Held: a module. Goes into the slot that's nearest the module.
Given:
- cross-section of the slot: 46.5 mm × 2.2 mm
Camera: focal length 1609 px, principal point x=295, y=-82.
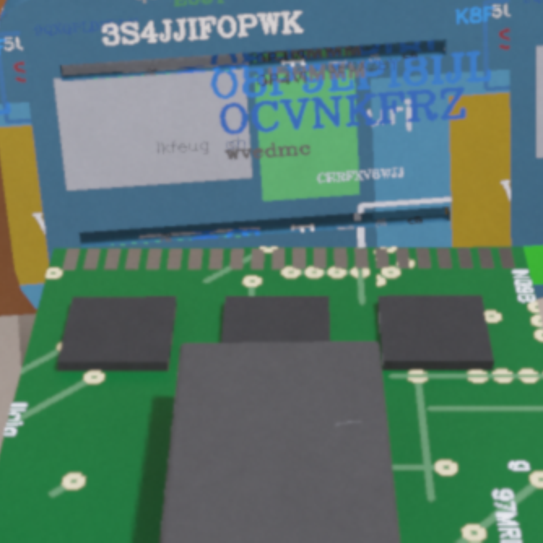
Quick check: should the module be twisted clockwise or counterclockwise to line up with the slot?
counterclockwise

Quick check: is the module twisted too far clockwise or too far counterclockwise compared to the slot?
clockwise

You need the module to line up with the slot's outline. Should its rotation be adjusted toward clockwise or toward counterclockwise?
It should be adjusted toward counterclockwise.

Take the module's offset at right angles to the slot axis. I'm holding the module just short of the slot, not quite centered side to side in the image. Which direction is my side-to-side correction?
Leftward.

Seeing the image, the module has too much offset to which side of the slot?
The right

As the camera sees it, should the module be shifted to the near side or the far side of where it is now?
the near side

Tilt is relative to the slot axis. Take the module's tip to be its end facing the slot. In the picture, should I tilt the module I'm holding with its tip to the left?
Yes
